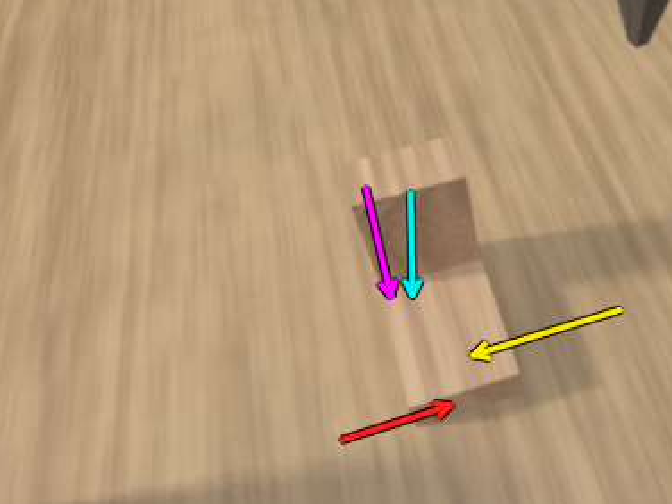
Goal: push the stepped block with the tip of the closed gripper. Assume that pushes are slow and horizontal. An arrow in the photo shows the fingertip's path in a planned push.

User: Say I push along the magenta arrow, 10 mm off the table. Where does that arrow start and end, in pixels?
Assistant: From (365, 188) to (390, 296)

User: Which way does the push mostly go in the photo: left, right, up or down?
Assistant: down

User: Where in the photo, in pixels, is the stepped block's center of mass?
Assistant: (431, 270)

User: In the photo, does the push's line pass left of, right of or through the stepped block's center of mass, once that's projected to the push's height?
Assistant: Left of it

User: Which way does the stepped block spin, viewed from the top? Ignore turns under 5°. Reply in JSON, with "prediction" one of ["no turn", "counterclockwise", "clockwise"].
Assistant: {"prediction": "counterclockwise"}
